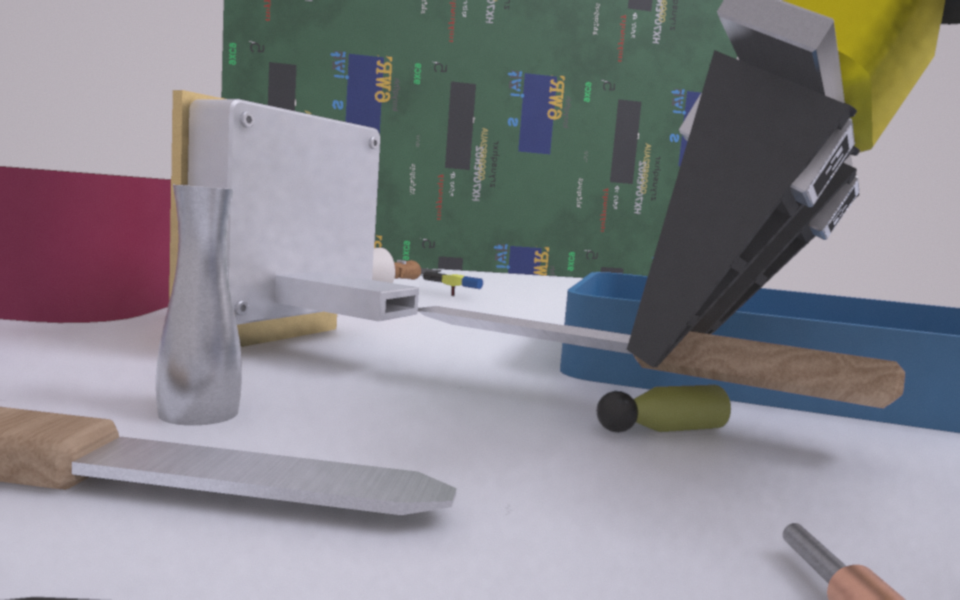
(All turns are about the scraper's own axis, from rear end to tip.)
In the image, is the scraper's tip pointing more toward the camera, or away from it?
Away

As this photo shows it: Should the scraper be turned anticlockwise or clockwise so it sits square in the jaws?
Anticlockwise
